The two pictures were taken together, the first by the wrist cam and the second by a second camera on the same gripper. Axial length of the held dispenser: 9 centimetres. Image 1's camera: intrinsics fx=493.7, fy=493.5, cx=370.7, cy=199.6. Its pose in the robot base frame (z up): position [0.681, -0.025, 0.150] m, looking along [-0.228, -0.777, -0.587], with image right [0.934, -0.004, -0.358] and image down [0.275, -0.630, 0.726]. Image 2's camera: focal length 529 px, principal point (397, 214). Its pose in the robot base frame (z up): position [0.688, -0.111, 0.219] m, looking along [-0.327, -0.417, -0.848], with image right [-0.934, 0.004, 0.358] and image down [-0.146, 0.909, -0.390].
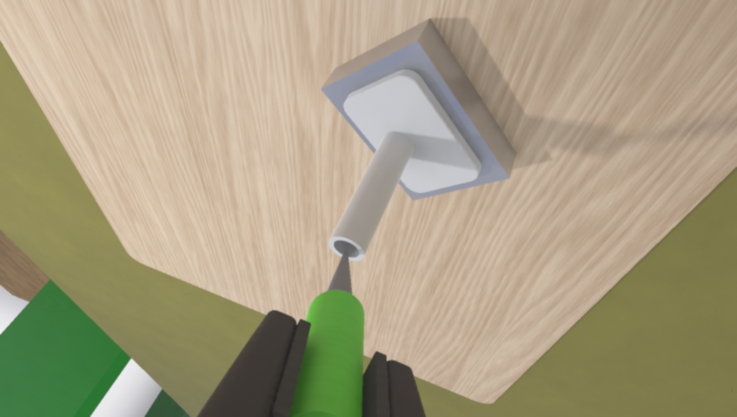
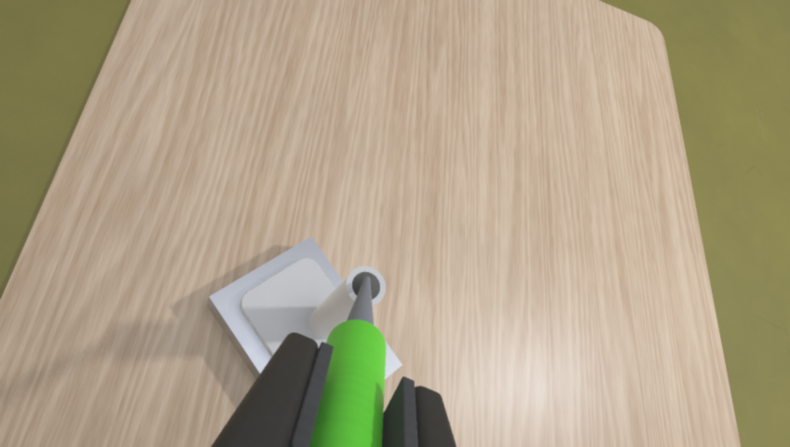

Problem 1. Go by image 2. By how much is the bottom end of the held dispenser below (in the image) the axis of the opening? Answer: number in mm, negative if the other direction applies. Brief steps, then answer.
Tip at (367, 279), opening at (366, 285)
Gap along the axis ≈ 0.7 mm
Pushed straight in, it lands at (366, 279)
Its miss has a component of 6.3 px toward the top of the picture
Scale that way ≈ 3.15 px/mm
Offset = 6.3 / 3.15 = 2.0 mm
Final answer: -2.0
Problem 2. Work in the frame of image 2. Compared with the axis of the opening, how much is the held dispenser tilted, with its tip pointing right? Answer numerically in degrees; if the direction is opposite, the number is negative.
16
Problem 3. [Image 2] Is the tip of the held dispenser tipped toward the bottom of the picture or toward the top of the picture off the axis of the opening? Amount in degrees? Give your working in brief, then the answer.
Tip at (367, 279)
50 mm back along its center line: (354, 360)
If it were straight, that would be at (435, 215)
The difference has a component of 134.9 px toward the bottom of the picture
At about 4.39 px/mm, that's 134.9 / 4.39 = 30.7 mm
Its tail end leans asin(30.7 / 50) = 38° that way, so its tip points toward the top of the picture
Final answer: 38° up
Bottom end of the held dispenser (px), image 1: (345, 254)
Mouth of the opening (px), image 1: (346, 249)
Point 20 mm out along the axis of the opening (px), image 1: (320, 301)
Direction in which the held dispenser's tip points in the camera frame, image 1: [0.00, -0.23, 0.97]
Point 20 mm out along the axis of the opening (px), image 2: (388, 265)
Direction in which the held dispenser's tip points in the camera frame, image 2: [0.00, -0.23, 0.97]
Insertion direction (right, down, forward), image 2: [-0.36, 0.39, 0.85]
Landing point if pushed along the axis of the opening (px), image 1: (346, 252)
